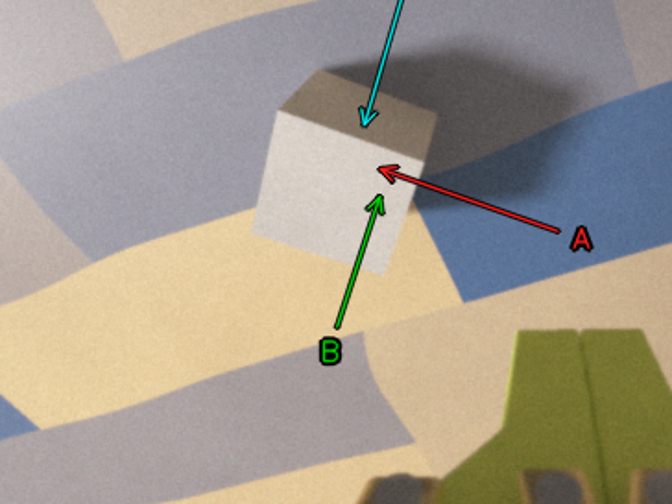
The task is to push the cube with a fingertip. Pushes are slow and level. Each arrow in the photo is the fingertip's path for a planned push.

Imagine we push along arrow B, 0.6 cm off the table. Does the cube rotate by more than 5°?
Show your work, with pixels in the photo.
The push goes from [336, 327] to [379, 197].
In the photo, it goes mostly up.
The center of mass is at [350, 170]. Projected to the push's height, it's at [358, 154].
The push's line passes right of the center of mass.
Pushing up, right of the center of mass, turns it counterclockwise.
Answer: Yes.
